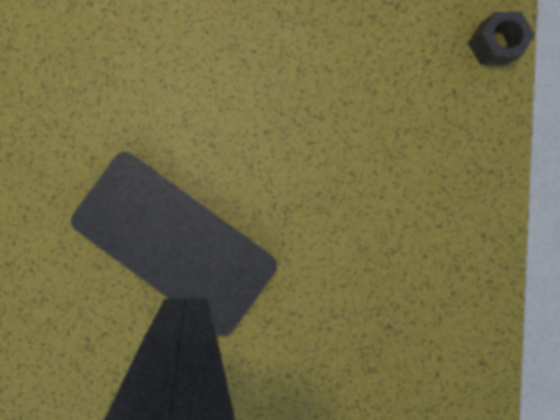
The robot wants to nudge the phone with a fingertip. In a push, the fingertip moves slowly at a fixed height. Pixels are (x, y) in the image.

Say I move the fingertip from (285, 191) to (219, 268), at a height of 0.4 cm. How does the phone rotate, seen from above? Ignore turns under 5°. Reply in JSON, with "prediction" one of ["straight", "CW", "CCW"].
{"prediction": "CW"}
